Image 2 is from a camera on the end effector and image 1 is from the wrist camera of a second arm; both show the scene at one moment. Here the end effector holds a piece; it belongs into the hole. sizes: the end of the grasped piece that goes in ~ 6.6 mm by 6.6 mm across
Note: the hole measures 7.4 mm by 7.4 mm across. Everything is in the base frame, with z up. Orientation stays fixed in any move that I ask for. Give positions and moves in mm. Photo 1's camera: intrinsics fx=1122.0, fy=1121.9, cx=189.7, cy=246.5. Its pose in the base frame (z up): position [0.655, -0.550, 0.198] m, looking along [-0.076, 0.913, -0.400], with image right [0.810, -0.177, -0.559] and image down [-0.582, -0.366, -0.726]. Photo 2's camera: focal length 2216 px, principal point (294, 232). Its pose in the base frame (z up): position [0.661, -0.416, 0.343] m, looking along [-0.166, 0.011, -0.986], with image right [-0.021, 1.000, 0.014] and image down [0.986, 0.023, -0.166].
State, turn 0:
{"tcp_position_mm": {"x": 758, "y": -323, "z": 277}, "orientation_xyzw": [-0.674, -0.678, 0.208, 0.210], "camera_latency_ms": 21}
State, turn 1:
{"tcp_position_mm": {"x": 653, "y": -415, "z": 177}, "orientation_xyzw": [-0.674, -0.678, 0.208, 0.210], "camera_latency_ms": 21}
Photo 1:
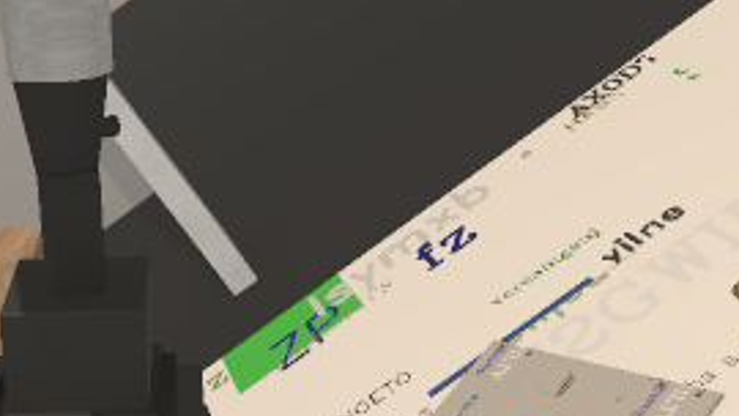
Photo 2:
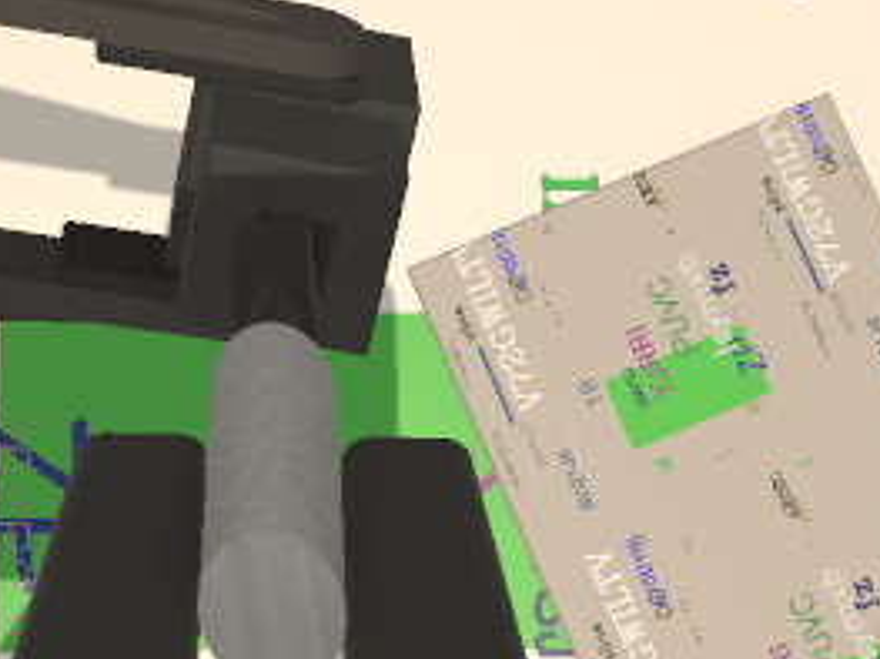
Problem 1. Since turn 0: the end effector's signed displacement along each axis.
{"x": -105, "y": -92, "z": -100}
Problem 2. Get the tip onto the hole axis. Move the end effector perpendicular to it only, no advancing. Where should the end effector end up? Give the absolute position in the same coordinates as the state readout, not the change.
{"x": 653, "y": -414, "z": 177}
